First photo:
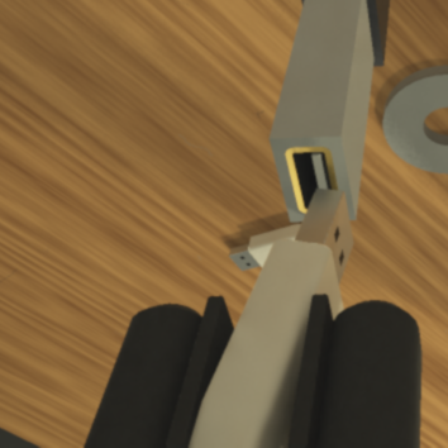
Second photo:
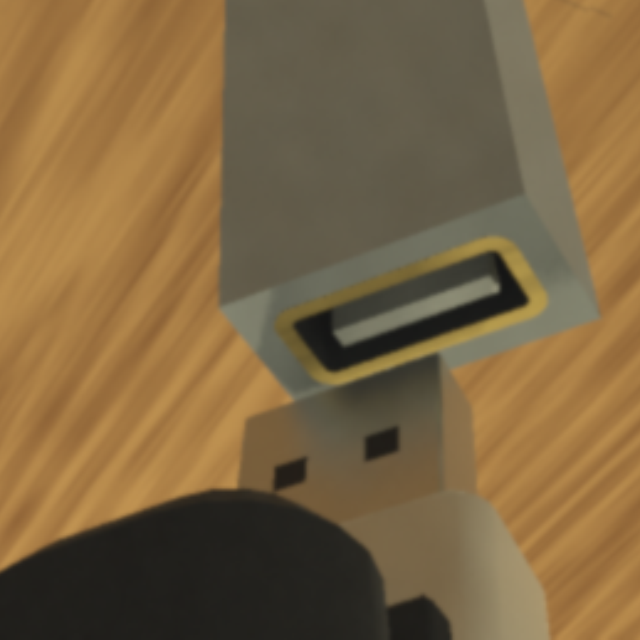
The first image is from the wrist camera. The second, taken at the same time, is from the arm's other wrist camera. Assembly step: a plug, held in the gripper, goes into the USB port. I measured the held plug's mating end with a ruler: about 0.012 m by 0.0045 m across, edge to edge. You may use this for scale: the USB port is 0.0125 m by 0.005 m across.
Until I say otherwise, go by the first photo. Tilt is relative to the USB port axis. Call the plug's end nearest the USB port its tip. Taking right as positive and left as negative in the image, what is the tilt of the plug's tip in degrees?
10°

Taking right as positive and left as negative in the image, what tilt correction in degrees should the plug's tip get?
-10°

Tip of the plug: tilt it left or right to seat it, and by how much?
Left by 10°

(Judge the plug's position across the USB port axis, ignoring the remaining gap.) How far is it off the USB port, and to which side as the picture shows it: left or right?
4.1 mm to the right

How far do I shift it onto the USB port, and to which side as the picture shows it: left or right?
4.1 mm to the left

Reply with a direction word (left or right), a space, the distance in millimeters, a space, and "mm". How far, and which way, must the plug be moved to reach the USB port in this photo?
left 4.1 mm

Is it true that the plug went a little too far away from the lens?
Yes

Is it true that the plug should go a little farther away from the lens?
No

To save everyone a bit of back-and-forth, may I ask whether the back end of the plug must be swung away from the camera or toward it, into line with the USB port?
Toward

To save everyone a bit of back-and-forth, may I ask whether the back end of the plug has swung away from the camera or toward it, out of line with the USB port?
Away

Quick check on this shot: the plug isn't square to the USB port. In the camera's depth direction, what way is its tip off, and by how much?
Toward the camera, 3°
